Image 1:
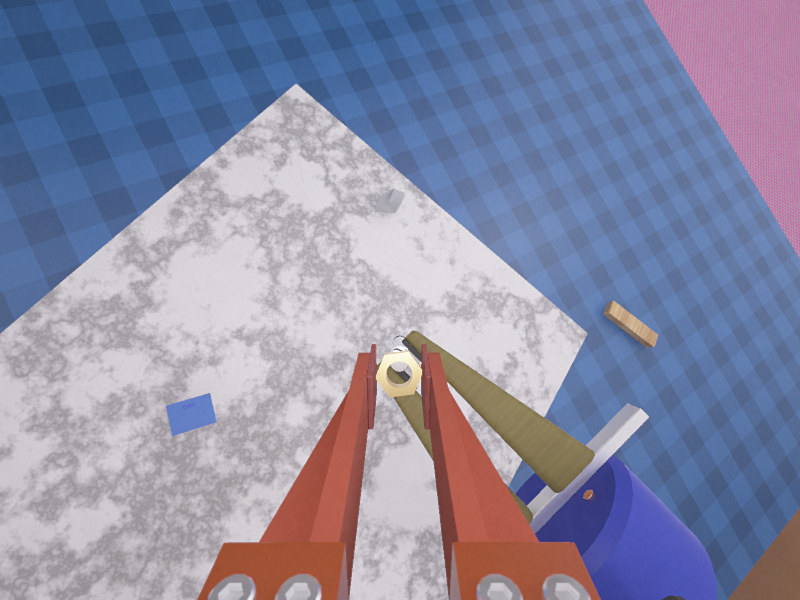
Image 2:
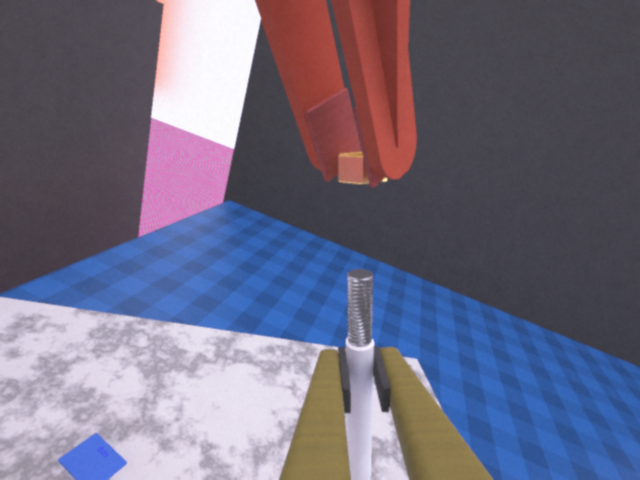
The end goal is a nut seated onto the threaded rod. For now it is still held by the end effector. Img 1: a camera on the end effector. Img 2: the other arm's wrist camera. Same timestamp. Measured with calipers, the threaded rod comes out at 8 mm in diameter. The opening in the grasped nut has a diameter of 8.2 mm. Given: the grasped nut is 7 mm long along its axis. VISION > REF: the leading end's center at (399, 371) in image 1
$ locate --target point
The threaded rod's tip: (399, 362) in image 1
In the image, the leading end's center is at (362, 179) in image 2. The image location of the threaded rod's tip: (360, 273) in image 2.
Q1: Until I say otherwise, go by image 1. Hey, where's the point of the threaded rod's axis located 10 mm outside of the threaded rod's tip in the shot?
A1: (399, 365)
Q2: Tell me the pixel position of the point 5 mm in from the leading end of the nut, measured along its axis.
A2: (399, 373)
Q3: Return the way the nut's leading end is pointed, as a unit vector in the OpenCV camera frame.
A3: [0.00, 0.06, 1.00]
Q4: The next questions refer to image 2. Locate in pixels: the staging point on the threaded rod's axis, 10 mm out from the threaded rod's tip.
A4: (360, 242)
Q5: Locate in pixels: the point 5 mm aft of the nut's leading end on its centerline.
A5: (362, 161)
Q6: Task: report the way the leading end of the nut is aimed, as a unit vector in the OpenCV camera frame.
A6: [0.03, 0.94, 0.33]
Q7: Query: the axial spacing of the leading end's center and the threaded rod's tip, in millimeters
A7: 28.4 mm
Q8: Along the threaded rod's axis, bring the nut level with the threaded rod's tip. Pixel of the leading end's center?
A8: (361, 273)
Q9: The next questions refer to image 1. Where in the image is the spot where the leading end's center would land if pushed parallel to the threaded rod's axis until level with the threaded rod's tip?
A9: (399, 360)
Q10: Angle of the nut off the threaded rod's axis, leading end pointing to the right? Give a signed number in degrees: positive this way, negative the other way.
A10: 0
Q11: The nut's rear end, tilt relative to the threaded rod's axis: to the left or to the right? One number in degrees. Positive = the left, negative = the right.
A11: 0
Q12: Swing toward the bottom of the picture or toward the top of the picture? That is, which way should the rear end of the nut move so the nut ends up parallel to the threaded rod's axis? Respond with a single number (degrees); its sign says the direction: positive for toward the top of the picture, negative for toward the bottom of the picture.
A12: 0
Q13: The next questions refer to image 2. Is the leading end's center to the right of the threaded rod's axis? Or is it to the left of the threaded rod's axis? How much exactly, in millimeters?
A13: right, 0.4 mm
